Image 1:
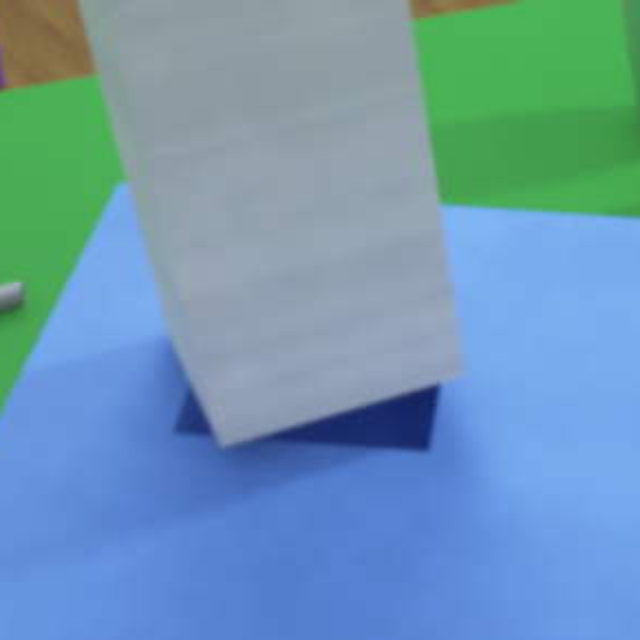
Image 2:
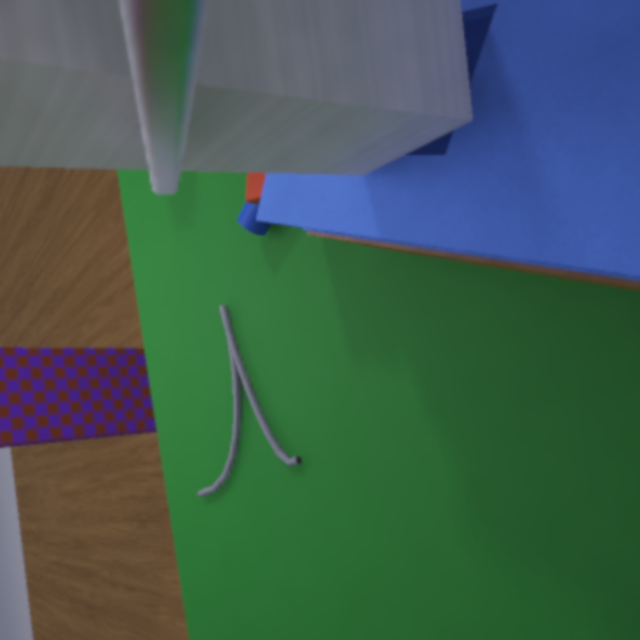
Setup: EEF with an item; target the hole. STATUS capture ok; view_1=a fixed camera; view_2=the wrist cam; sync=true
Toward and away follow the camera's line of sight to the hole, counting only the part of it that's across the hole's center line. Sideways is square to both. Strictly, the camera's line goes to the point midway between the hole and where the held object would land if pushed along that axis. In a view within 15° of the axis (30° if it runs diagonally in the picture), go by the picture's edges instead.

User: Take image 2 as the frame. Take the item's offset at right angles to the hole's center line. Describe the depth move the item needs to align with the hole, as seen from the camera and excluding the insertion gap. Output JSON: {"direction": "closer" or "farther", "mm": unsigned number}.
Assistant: {"direction": "farther", "mm": 1}
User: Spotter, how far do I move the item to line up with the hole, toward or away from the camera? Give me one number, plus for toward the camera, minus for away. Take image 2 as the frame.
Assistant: -1 mm
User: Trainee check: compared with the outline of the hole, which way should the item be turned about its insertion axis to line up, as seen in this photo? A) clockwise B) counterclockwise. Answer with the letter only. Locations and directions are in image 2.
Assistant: A
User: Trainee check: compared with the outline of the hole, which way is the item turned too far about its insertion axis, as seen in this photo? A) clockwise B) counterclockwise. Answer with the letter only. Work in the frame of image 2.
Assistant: B
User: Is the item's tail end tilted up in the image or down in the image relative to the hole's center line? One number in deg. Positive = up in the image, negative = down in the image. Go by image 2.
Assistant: -8
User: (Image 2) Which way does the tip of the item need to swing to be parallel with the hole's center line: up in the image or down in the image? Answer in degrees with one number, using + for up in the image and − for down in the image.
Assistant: -8
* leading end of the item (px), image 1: (311, 353)
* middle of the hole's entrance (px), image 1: (318, 375)
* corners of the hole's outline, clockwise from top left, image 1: (219, 306), (451, 323), (429, 451), (172, 433)
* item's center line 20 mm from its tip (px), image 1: (281, 216)
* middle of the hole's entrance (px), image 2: (412, 90)
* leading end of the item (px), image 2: (404, 89)
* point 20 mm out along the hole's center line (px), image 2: (368, 67)
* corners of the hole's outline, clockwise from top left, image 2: (381, 30), (497, 3), (445, 155), (347, 155)
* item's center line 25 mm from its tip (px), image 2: (344, 79)
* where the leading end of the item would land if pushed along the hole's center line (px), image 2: (412, 93)
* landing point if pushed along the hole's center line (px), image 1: (312, 376)
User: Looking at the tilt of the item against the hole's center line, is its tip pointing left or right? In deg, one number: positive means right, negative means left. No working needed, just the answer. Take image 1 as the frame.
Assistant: 9
